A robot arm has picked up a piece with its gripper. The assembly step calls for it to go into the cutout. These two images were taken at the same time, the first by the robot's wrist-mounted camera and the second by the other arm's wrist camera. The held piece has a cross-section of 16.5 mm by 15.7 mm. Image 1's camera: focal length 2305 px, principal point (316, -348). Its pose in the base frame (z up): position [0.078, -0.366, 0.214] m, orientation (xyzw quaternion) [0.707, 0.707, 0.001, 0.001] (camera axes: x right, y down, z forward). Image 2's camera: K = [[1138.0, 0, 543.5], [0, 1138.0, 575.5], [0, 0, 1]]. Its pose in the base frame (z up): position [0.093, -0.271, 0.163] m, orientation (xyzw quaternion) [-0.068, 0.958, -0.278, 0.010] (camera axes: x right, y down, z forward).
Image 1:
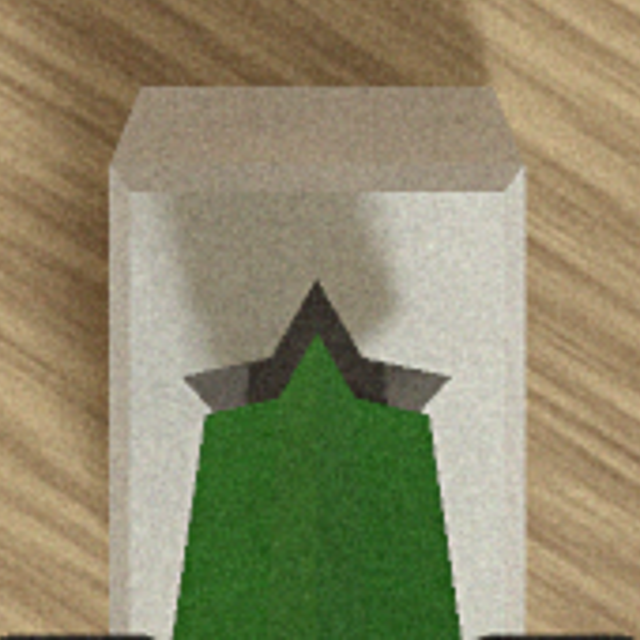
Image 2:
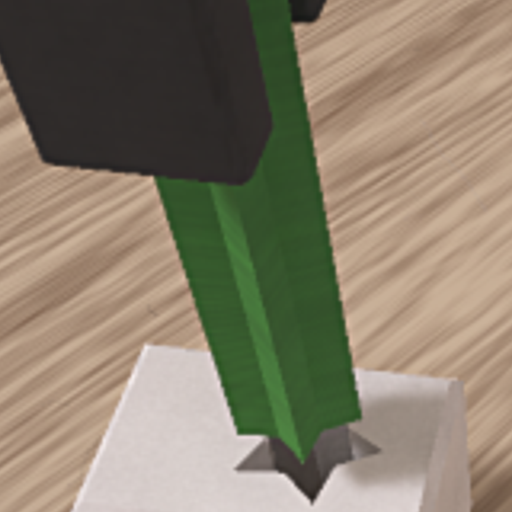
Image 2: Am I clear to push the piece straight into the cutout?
Yes. It's lined up and straight, so push it straight in.
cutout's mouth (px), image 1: (316, 420)
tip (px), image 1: (317, 450)
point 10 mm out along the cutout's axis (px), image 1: (316, 467)
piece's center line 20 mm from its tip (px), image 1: (317, 558)
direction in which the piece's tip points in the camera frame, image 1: [0.00, 0.00, 1.00]
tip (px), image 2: (299, 411)
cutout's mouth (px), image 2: (307, 442)
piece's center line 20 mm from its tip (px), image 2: (271, 301)
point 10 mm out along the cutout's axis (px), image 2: (295, 393)
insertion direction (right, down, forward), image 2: [-0.02, 0.53, 0.85]
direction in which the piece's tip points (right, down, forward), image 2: [-0.02, 0.53, 0.85]
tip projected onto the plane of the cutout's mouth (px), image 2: (306, 442)
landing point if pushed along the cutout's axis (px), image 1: (317, 421)
